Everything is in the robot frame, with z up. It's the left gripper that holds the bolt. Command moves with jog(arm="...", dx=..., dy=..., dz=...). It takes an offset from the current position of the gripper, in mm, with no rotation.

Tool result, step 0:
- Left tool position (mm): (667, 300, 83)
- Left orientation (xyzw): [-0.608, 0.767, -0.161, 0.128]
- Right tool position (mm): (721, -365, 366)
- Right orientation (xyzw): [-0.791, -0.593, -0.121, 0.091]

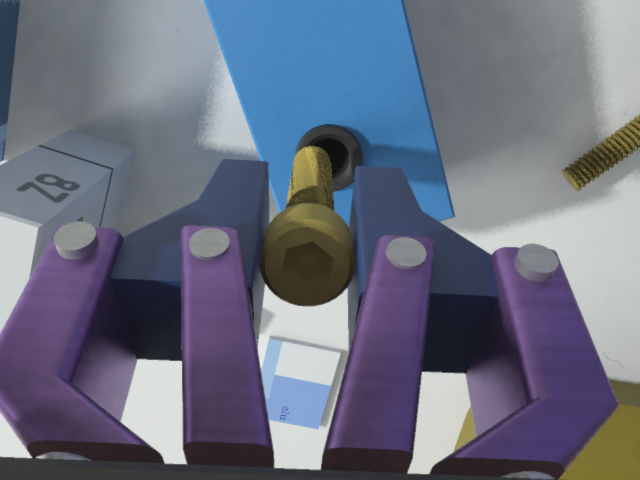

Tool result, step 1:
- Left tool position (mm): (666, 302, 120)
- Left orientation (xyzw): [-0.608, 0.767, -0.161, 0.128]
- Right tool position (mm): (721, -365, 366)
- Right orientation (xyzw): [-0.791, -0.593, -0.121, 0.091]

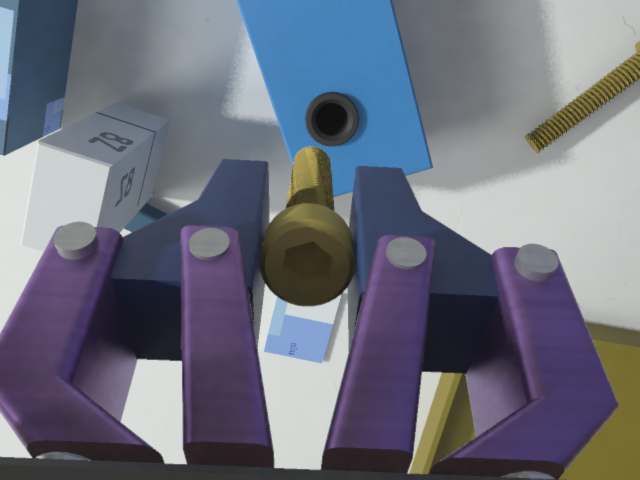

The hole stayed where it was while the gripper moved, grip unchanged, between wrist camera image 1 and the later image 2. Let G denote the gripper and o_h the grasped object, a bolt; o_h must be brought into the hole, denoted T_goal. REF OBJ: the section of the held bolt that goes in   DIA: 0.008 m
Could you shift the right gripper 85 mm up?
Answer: jog(arm="right", dx=0, dy=0, dz=85)
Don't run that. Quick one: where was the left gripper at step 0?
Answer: (667, 300, 83)
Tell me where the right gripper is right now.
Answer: (721, -365, 366)
